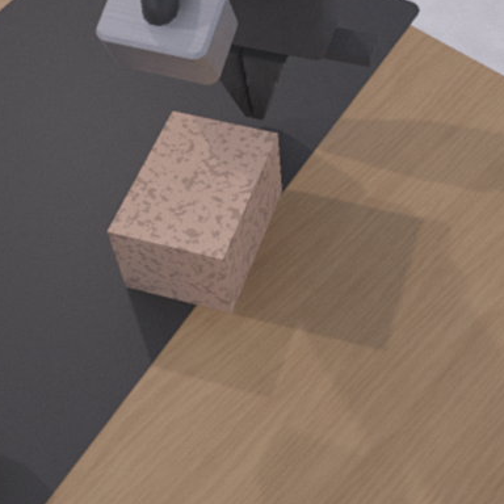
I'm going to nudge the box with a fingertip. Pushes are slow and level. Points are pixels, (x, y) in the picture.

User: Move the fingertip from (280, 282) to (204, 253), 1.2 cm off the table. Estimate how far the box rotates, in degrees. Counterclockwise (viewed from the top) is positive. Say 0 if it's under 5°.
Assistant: -20
